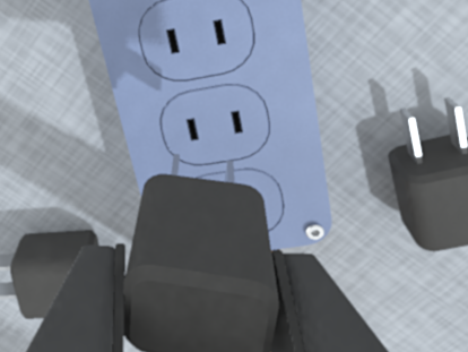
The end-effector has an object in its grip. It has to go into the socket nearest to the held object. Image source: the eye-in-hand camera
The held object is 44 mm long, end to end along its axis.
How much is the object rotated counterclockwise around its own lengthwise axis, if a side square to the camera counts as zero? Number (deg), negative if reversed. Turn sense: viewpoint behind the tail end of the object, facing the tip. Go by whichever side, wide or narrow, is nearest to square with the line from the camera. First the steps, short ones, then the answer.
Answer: Across its tip, its midline runs from [172, 163] to [231, 171]
Square to the camera, that would run from [172, 165] to [232, 169]
So it's rolled about 3° clockwise
So: -3
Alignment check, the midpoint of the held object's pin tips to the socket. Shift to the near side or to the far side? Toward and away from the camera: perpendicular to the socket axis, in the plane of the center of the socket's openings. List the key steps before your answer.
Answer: Tip at [202, 167], socket at [214, 125]
Gap along the axis ≈ 23.4 mm
Pushed straight in, it lands at [197, 120]
Its miss has a component of 7.3 px to the near side
Scale that way ≈ 3.12 px/mm
Offset = 7.3 / 3.12 = 2.3 mm
So: far side
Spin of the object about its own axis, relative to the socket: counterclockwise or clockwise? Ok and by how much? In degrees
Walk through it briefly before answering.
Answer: Across its tip, its midline runs from [172, 163] to [231, 171]
Matched to the socket, that would run from [173, 170] to [231, 164]
So it's rolled about 16° clockwise
So: clockwise, 16°
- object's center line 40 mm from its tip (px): [197, 304]
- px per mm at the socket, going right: 3.5
